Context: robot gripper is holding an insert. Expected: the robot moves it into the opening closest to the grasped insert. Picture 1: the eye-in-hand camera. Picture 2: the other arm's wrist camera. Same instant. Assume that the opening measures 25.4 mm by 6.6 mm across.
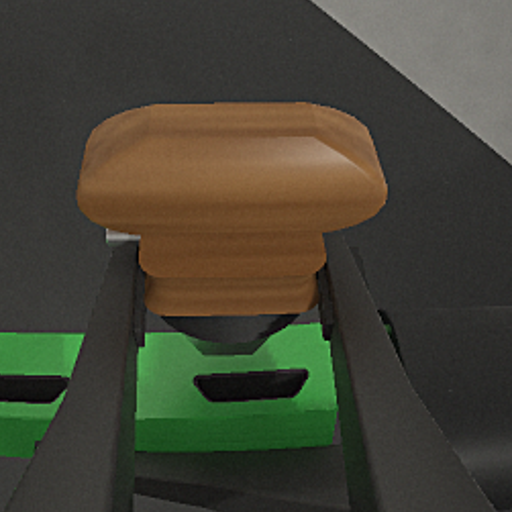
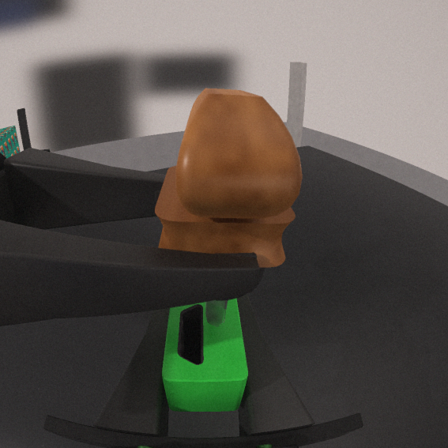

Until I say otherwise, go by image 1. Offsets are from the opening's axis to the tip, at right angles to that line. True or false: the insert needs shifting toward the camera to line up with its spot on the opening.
True

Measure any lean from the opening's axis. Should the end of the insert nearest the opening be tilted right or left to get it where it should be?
right

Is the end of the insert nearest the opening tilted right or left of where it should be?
left

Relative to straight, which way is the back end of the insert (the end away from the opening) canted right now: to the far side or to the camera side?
Far side

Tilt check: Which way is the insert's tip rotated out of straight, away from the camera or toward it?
The tip is rotated 2° toward the camera.

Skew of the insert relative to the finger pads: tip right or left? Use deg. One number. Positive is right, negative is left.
-2

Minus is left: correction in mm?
4.7 mm
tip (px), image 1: (227,349)
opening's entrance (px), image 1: (251,386)
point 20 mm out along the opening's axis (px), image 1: (248,339)
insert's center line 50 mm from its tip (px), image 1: (231,190)
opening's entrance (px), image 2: (191,331)
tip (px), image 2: (211,309)
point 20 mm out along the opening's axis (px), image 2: (189,287)
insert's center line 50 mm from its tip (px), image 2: (224,160)
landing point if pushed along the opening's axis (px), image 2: (211,321)
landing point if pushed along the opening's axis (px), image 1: (229,362)

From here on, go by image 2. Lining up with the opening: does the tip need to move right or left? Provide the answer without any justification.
left

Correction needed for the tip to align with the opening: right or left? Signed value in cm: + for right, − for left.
-0.68
